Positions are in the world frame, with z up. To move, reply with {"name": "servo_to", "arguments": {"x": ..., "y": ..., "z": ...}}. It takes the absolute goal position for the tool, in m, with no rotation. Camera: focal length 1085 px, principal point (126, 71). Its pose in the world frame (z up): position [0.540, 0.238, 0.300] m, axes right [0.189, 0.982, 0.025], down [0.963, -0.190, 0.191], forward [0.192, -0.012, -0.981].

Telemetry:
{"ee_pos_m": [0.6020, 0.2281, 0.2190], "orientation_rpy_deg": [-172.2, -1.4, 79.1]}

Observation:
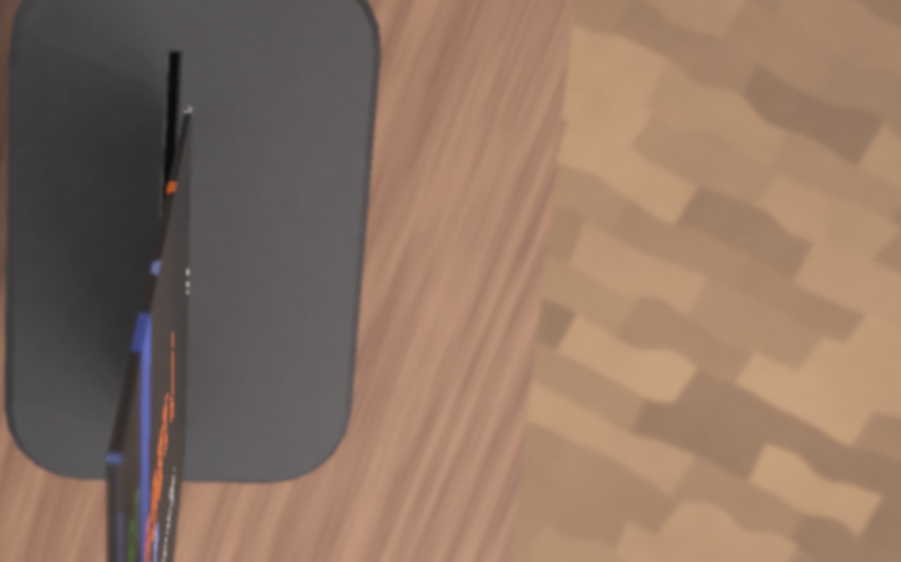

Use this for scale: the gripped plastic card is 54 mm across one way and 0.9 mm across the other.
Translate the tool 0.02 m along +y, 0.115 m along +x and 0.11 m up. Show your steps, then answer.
Now at [0.6020, 0.2281, 0.2190]
Move by [0.1150, 0.0200, 0.1100]
x: 0.6020 + 0.1150 = 0.7170
y: 0.2281 + 0.0200 = 0.2481
z: 0.2190 + 0.1100 = 0.3290
Answer: {"name": "servo_to", "arguments": {"x": 0.7170, "y": 0.2481, "z": 0.3290}}

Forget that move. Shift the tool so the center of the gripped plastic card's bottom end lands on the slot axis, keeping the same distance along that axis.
{"name": "servo_to", "arguments": {"x": 0.5947, "y": 0.2267, "z": 0.2190}}
